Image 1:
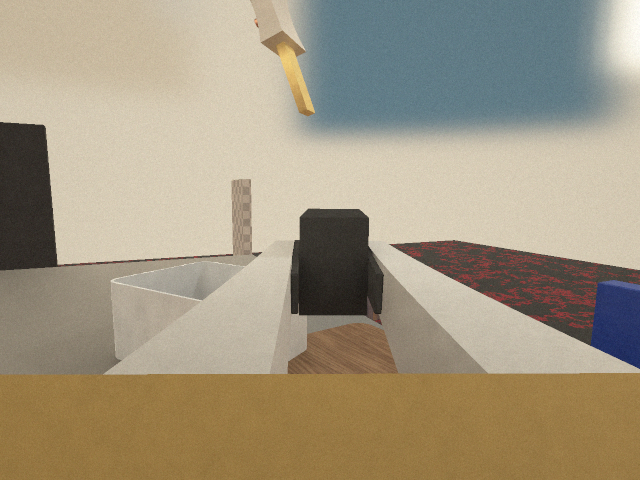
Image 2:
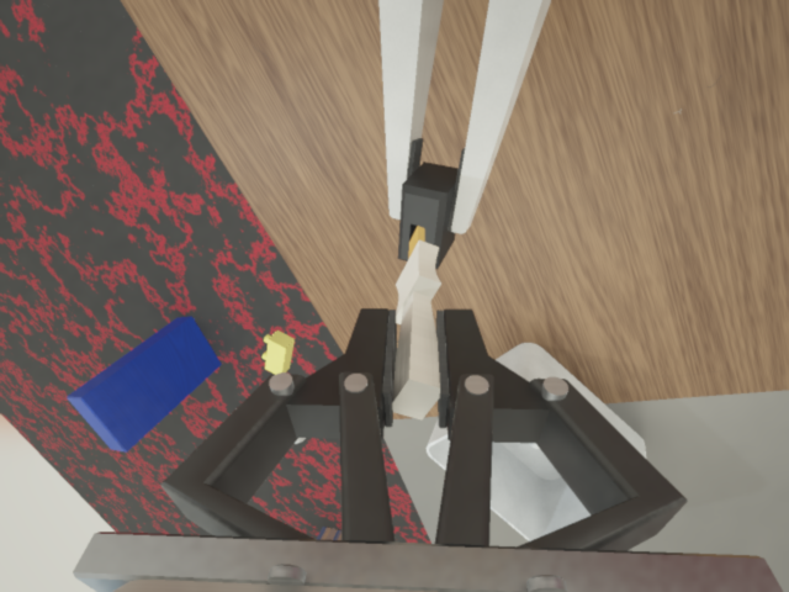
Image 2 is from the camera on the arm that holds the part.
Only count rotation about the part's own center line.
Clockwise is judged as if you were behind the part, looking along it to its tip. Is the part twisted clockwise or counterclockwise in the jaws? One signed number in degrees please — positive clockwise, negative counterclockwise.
24

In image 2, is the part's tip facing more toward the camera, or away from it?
Away
